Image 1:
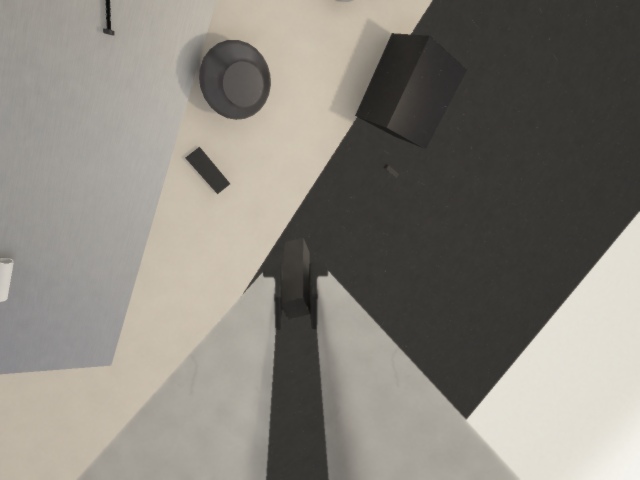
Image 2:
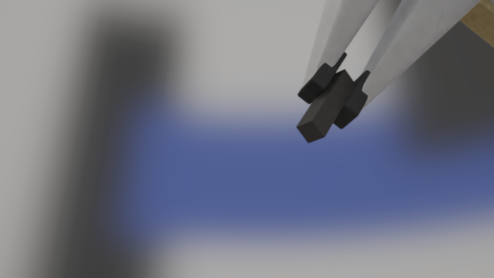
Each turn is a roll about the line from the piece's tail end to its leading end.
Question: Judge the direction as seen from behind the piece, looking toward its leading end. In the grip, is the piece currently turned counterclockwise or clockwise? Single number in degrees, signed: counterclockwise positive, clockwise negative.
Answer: 19
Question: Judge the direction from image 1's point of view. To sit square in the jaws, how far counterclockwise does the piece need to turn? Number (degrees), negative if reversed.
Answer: -19
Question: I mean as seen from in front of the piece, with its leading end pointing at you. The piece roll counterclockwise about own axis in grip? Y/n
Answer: No
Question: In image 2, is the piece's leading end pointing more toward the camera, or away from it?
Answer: Toward
